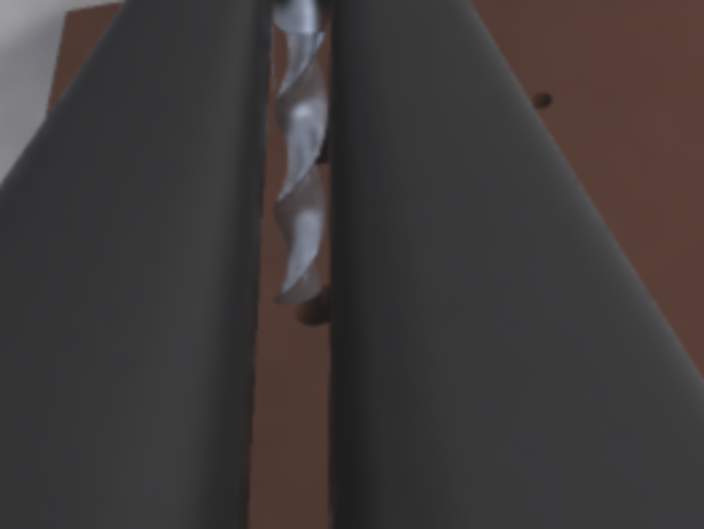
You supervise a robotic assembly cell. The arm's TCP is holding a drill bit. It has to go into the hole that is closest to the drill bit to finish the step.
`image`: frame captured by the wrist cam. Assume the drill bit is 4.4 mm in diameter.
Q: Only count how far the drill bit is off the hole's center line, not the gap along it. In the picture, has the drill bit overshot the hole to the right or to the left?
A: It has overshot to the left.
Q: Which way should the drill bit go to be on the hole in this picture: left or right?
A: right
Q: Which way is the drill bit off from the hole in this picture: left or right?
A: left
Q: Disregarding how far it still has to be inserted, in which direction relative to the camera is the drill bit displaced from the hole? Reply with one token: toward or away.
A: toward
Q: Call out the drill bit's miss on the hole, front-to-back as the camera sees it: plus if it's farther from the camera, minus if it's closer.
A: -5.0 mm
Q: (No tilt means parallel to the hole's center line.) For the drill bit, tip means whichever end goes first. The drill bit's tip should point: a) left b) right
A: b
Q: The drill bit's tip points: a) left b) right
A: a
